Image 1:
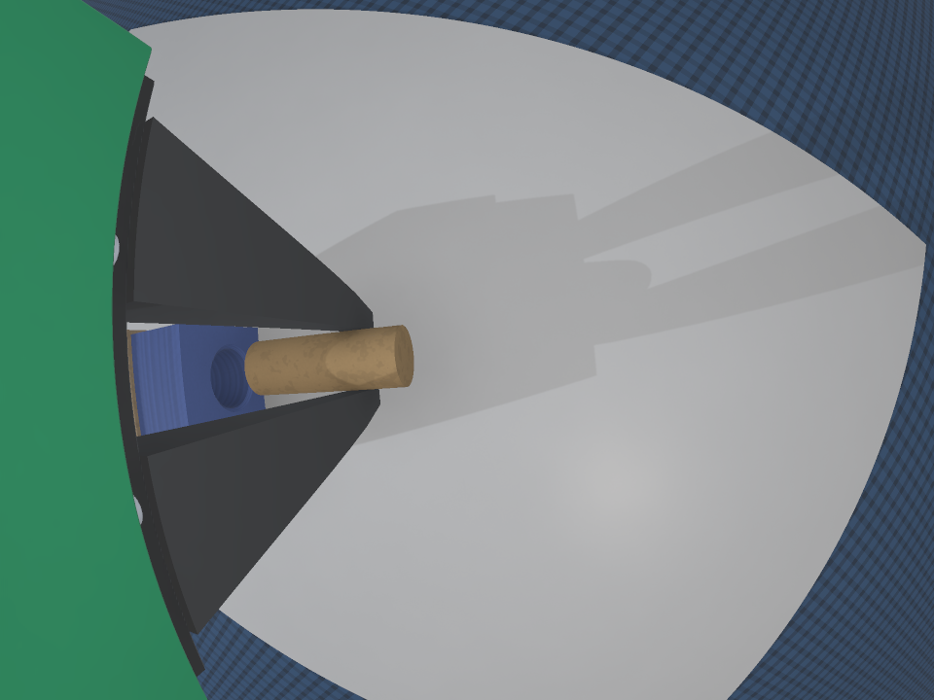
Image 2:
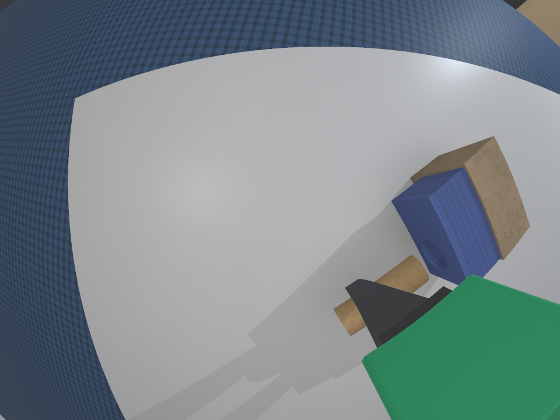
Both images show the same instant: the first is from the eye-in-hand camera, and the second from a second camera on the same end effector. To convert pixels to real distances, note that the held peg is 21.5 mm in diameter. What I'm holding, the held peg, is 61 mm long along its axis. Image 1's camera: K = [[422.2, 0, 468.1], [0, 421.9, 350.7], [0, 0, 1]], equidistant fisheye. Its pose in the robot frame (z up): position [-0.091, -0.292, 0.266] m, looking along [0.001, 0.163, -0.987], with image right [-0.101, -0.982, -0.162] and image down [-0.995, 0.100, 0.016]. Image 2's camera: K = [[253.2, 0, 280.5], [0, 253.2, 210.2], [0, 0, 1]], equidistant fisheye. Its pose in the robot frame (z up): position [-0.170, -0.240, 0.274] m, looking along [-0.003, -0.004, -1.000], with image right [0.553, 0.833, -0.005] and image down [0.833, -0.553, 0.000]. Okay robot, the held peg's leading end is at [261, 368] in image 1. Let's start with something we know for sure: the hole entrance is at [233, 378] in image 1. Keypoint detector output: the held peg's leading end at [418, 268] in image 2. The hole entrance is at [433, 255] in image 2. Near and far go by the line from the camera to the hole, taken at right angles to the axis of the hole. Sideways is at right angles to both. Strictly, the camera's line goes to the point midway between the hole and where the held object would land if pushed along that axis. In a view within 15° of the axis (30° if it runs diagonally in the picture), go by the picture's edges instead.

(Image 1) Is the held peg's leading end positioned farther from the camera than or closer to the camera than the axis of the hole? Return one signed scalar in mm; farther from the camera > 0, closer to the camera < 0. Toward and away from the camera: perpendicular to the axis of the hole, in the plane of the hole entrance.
4.4

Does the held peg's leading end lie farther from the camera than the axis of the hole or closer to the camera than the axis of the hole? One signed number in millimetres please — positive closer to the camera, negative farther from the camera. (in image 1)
-4.4

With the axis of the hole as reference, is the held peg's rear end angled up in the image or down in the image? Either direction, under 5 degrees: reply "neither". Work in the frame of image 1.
neither
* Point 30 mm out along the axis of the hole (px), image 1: [292, 372]
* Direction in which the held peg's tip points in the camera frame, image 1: [-0.98, 0.08, 0.16]
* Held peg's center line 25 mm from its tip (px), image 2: [389, 290]
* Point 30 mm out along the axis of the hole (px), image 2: [399, 283]
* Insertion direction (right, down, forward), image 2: [0.83, -0.55, 0.00]
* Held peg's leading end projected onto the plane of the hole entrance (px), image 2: [431, 257]
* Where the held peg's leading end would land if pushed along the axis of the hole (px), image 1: [239, 370]
